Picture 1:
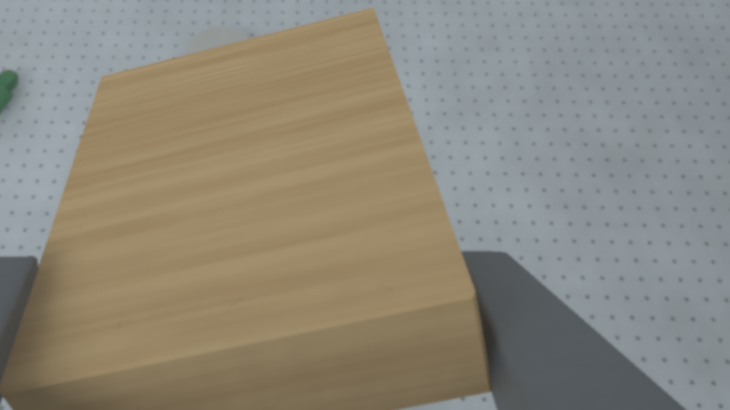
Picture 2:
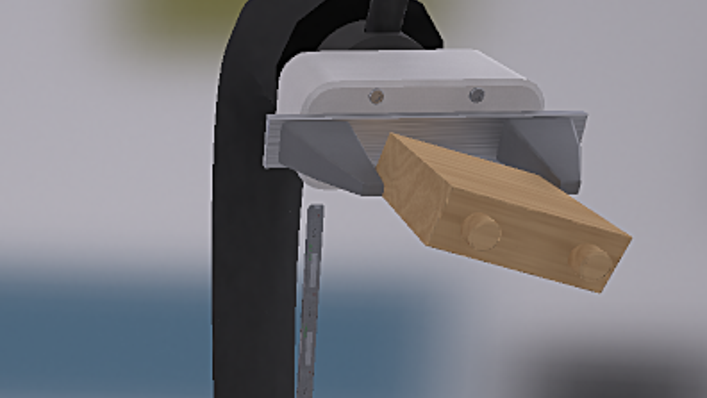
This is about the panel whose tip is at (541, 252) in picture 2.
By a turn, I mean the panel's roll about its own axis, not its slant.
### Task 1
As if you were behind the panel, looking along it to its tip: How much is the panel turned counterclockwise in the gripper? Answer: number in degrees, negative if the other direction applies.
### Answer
16

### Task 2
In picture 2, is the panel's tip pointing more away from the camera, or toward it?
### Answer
Toward

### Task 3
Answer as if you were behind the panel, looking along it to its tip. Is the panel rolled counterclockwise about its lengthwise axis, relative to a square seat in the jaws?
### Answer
Yes
